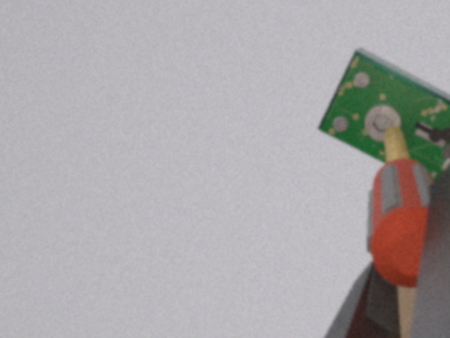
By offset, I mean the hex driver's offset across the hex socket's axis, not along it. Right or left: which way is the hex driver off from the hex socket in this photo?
It's off to the right.

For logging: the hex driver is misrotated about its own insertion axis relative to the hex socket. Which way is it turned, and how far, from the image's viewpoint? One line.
clockwise 10 degrees

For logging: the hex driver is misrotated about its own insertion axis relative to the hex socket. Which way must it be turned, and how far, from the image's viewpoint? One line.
counterclockwise 10 degrees

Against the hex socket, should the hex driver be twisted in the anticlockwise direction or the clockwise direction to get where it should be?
anticlockwise

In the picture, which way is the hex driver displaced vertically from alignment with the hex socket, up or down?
Down

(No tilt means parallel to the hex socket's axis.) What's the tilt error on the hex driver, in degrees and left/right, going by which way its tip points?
2° left
